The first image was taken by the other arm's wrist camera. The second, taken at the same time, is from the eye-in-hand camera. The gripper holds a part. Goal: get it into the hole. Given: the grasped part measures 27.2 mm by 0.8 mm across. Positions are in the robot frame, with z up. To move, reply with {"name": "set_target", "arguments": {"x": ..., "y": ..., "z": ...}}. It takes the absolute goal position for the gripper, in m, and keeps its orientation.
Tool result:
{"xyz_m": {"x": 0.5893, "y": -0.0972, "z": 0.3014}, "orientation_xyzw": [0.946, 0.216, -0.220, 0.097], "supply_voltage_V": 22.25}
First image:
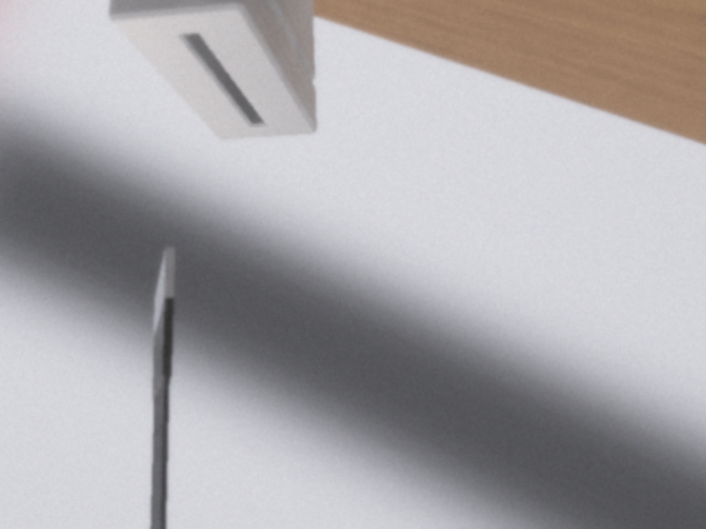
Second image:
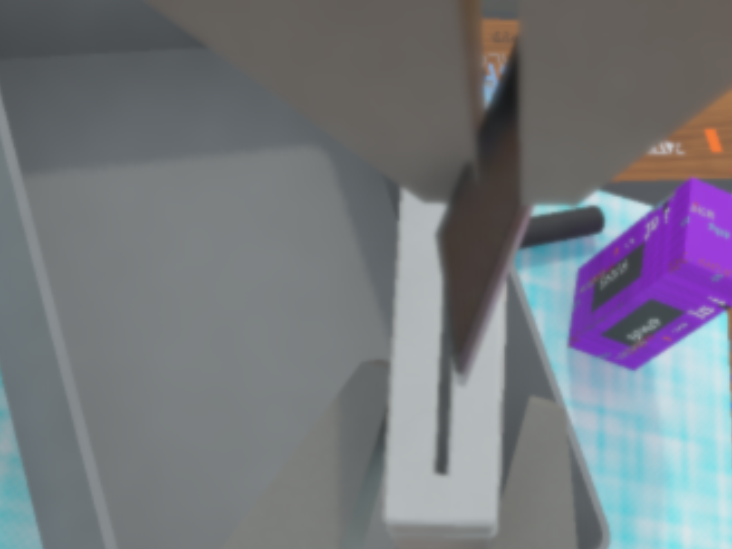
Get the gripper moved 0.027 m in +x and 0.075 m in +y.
{"name": "set_target", "arguments": {"x": 0.6163, "y": -0.0222, "z": 0.3014}}
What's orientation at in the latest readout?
[0.946, 0.216, -0.220, 0.097]
